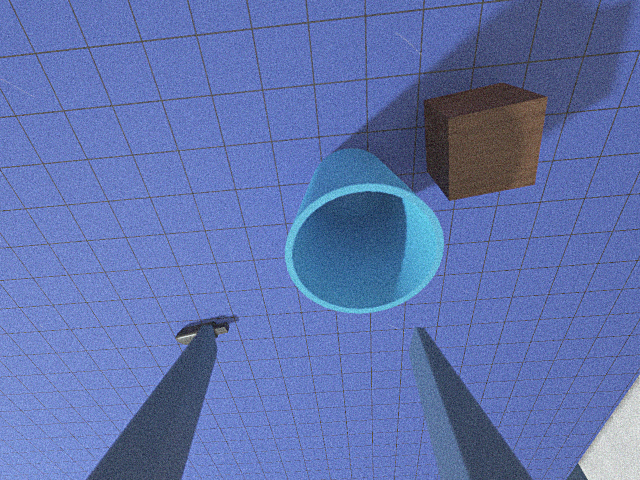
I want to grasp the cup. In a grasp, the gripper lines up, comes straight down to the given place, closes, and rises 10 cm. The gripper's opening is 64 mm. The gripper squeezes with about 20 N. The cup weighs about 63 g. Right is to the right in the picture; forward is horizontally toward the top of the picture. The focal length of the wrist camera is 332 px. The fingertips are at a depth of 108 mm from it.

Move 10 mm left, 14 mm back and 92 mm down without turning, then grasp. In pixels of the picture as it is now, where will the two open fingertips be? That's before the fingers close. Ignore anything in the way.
(243, 227) and (353, 229)

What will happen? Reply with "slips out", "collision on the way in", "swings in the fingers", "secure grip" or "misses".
secure grip
